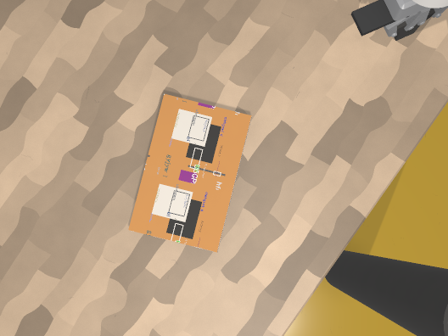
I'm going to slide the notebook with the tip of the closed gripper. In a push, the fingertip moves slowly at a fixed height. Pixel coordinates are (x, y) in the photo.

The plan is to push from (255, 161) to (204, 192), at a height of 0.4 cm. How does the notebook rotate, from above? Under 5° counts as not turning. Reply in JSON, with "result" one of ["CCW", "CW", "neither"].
{"result": "CW"}
